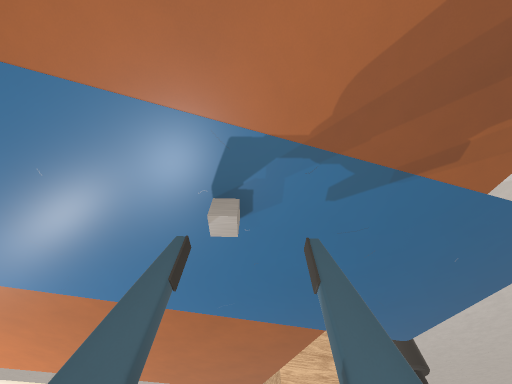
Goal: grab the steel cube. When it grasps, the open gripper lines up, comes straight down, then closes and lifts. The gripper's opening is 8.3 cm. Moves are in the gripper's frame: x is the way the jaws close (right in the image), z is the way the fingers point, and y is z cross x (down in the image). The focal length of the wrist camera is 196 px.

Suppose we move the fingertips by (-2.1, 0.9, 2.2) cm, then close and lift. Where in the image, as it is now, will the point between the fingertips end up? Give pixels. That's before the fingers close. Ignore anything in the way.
(223, 228)

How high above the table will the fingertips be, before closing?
1.6 cm

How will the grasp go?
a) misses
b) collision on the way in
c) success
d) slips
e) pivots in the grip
c
